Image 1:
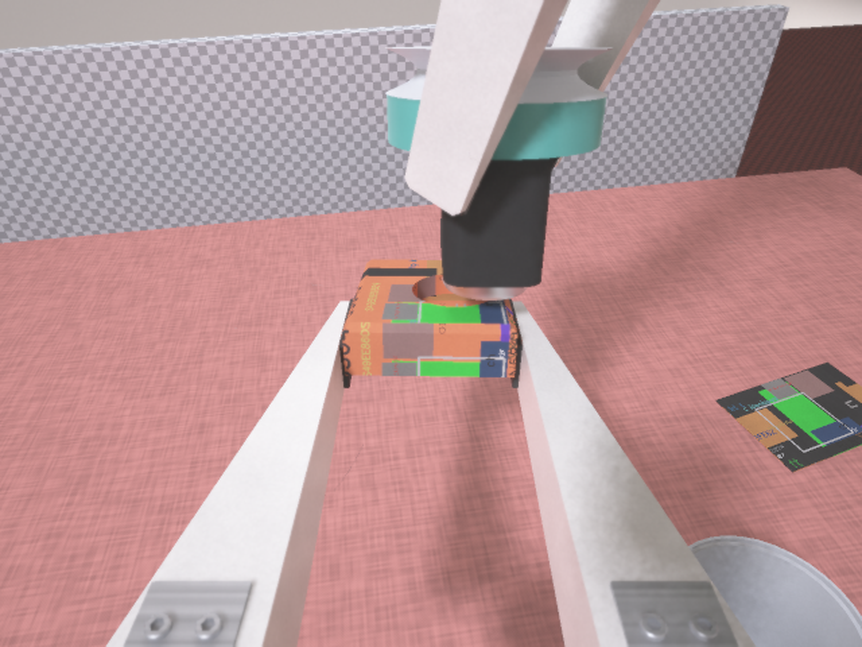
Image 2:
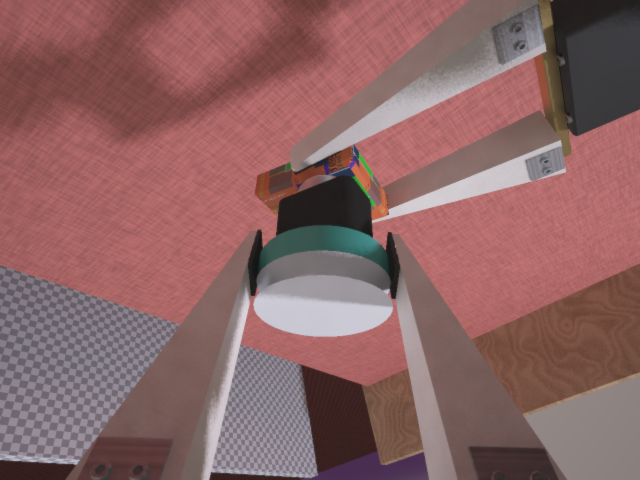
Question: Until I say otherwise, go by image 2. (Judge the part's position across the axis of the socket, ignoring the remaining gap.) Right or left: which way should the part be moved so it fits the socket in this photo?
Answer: left
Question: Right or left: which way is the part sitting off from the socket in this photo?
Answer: right
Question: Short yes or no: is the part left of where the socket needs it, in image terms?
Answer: No
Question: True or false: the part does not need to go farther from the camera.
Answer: False
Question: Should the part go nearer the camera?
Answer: No
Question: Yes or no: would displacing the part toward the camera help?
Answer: No
